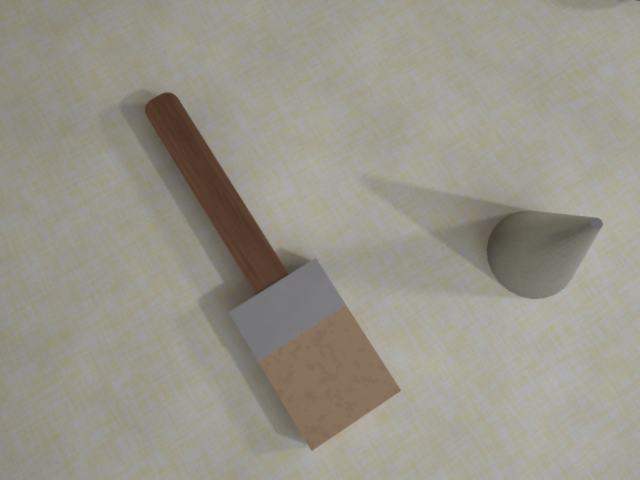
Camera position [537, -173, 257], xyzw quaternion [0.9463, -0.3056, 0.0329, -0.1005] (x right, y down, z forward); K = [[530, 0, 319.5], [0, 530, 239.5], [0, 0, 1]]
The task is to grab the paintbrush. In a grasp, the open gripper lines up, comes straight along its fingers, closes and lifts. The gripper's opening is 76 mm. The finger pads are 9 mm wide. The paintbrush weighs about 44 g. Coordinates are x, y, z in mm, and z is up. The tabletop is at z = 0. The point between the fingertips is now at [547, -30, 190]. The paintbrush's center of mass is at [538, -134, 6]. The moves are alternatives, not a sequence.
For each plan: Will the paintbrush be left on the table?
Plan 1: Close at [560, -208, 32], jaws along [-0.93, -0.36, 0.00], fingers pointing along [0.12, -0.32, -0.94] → Yes.
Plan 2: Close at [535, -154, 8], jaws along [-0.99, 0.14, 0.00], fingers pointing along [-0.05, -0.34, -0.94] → No.
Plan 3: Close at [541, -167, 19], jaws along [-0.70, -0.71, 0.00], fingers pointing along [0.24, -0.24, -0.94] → Yes.
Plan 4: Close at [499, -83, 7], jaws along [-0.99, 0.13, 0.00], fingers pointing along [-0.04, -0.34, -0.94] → Yes.
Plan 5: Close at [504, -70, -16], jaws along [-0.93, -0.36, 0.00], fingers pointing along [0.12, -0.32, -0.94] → Yes.
